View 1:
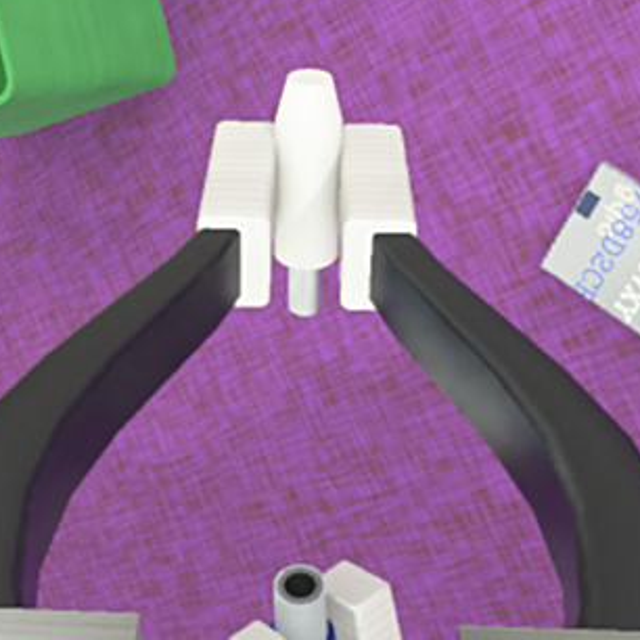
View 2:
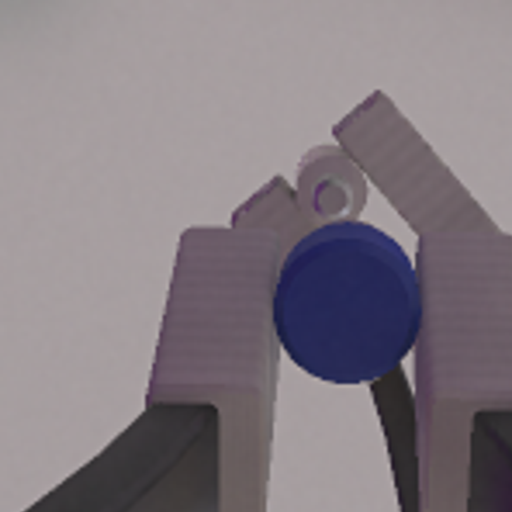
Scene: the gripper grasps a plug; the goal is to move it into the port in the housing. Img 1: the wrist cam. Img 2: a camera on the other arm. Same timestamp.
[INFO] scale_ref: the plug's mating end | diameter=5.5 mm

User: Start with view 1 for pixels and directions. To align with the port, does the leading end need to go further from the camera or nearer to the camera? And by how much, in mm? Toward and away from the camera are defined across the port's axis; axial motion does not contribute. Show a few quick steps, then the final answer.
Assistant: Leading end at (304, 310), port at (300, 585)
Gap along the axis ≈ 61.3 mm
Pushed straight in, it lands at (312, 582)
Its miss has a component of 2.6 px further from the camera
Scale that way ≈ 4.23 px/mm
Offset = 2.6 / 4.23 = 0.6 mm
=> Nearer, 0.6 mm
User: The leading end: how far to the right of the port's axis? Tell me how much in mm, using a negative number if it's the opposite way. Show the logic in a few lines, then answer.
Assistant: Leading end at (304, 310), port at (300, 585)
Gap along the axis ≈ 61.3 mm
Pushed straight in, it lands at (312, 582)
Its miss has a component of 12.1 px to the right
Scale that way ≈ 5.33 px/mm
Offset = 12.1 / 5.33 = 2.3 mm
=> 2.3
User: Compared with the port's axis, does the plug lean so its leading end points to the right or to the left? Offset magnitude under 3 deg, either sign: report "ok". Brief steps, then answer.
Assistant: Leading end at (304, 310)
30 mm back along its center line: (308, 145)
If it were straight, that would be at (300, 145)
The difference has a component of 8.0 px to the right
At about 6.56 px/mm, that's 8.0 / 6.56 = 1.2 mm
Its back end leans asin(1.2 / 30) = 2° that way, so its leading end points to the left
=> ok
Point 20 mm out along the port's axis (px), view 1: (297, 504)
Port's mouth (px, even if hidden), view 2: (348, 268)
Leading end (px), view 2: (333, 199)
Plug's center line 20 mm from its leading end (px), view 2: (330, 185)
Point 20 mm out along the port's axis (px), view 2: (348, 238)
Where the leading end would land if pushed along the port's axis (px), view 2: (326, 277)
